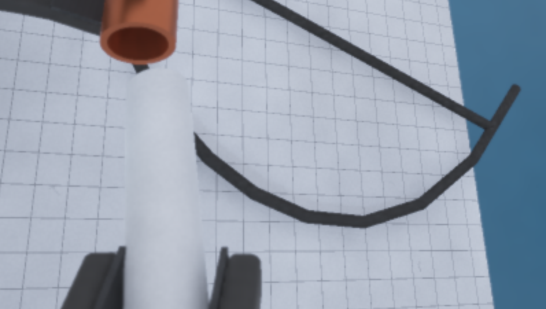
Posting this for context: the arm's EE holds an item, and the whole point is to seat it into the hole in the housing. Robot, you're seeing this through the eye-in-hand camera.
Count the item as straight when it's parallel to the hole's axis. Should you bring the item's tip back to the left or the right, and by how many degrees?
The right, 4°
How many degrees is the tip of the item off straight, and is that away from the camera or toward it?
15°, away from the camera
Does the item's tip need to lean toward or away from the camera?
It needs to lean toward the camera.
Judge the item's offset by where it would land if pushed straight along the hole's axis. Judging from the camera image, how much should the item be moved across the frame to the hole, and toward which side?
5 mm toward the left
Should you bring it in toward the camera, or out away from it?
Out away from it
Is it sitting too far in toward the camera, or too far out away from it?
Too far in toward the camera
